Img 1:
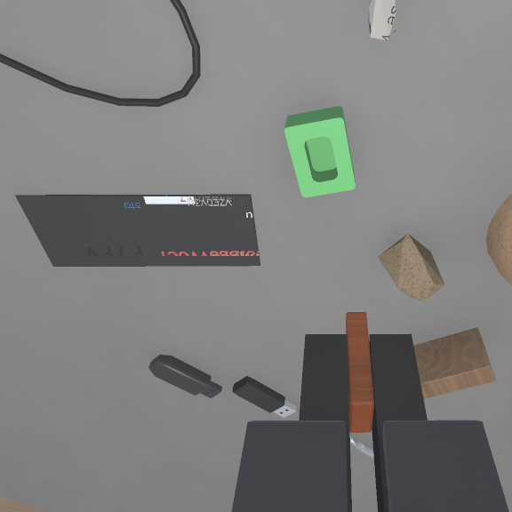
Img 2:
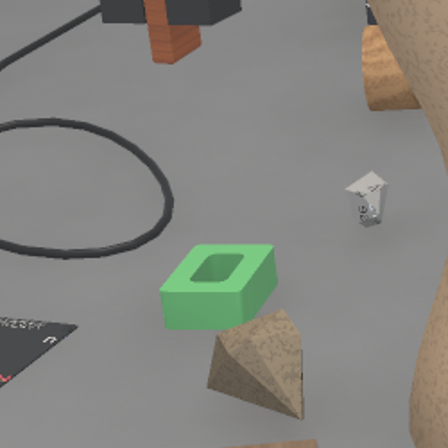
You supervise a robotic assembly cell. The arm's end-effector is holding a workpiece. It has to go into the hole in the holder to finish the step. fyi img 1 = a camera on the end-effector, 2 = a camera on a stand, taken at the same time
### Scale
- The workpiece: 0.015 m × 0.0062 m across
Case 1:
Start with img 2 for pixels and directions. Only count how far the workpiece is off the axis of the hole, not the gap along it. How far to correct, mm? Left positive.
-2 mm
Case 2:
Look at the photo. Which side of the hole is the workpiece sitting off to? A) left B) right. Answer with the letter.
A
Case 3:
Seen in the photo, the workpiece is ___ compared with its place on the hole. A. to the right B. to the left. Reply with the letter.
B
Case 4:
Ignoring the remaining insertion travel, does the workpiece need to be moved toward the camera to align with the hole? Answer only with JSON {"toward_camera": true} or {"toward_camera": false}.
{"toward_camera": false}
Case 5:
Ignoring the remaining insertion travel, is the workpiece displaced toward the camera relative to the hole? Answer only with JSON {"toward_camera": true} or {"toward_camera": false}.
{"toward_camera": true}
